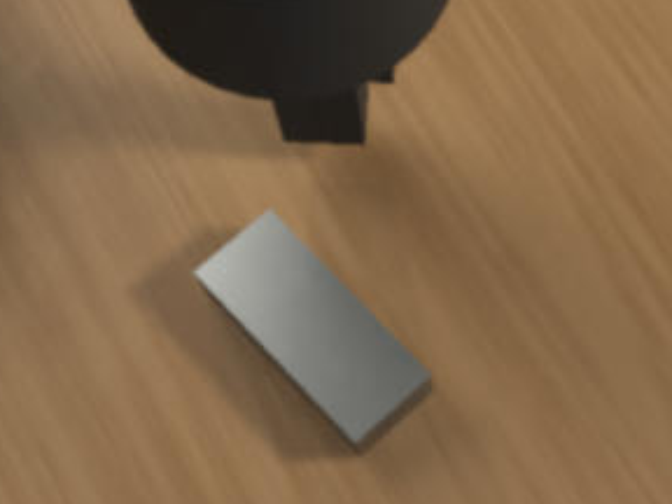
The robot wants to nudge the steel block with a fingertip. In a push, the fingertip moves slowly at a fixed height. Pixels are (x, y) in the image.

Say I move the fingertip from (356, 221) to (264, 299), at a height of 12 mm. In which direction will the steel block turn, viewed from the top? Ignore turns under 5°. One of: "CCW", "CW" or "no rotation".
CCW
